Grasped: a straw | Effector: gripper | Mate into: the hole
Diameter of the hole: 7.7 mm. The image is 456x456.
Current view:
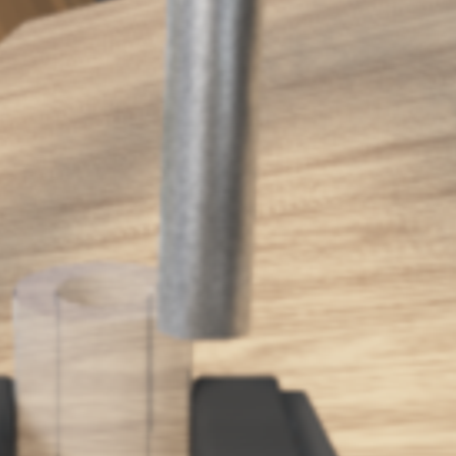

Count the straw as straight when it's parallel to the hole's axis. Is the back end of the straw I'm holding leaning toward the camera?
No.
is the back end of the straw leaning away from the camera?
yes
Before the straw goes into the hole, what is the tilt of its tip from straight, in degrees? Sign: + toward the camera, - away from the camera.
+5°
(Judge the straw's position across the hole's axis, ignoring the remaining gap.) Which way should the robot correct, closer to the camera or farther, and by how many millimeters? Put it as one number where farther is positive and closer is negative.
+9.4 mm
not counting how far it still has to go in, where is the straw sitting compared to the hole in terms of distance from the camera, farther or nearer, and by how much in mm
nearer, 9.4 mm
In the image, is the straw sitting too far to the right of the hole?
Yes
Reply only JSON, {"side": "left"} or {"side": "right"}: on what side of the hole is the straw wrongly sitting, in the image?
{"side": "right"}
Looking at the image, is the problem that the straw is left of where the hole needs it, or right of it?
It's right of it.
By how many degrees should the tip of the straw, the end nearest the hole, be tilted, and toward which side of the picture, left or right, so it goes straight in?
2° to the right
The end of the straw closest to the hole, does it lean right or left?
It leans left.
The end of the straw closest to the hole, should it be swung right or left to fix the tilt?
It should be swung right.
